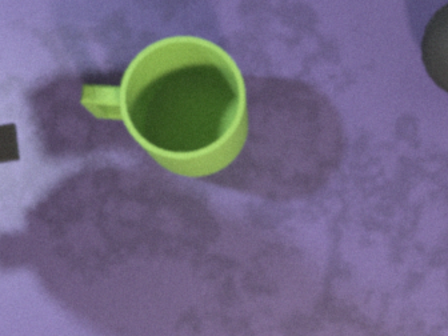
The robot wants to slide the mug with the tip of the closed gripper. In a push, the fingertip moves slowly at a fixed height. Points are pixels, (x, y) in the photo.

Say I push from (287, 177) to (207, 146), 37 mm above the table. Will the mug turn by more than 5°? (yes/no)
yes
